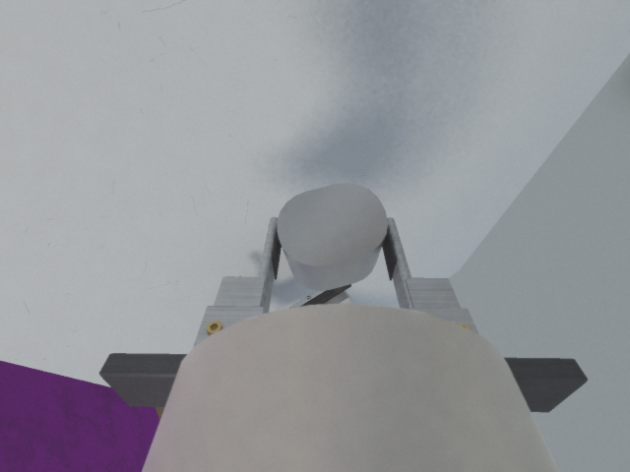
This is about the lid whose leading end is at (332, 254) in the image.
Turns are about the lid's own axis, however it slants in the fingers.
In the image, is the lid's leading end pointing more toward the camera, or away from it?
away
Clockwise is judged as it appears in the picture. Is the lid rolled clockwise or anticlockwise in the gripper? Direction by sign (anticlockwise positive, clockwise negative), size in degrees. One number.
15
